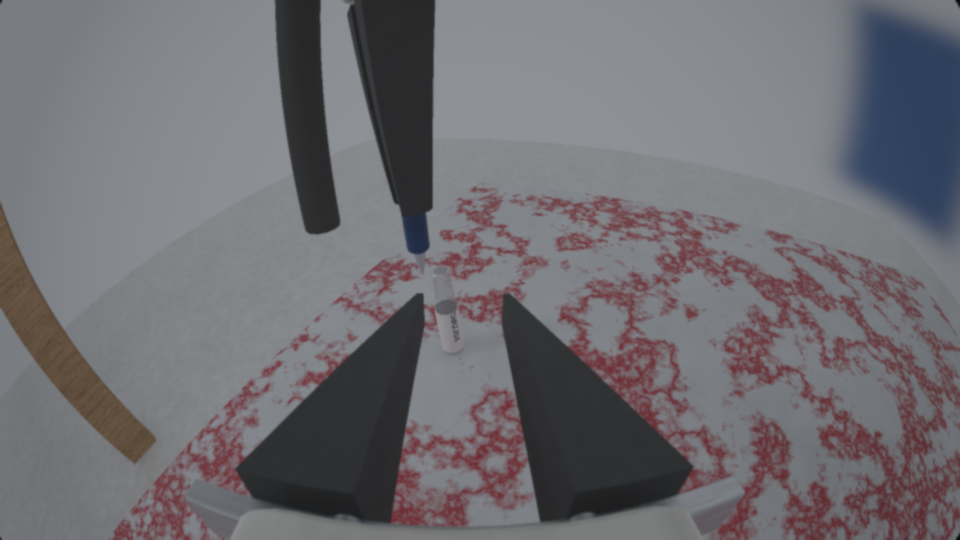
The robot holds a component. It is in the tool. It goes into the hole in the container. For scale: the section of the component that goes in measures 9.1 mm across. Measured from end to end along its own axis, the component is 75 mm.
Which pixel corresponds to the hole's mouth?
(440, 270)
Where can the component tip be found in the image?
(422, 273)
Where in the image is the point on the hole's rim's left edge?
(432, 271)
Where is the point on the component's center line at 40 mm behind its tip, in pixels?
(414, 222)
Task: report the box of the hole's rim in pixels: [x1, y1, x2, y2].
[432, 266, 447, 274]
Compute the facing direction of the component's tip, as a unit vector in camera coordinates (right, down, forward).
[-0.01, 0.70, 0.72]
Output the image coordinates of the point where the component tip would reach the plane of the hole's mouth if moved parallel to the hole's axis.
(425, 290)
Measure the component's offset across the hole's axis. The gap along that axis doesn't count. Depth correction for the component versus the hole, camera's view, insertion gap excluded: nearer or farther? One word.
farther
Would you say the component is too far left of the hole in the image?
Yes
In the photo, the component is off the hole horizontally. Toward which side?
The left side
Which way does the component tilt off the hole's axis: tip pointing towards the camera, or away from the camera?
away
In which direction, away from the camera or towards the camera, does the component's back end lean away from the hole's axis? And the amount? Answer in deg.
towards, 12.2°
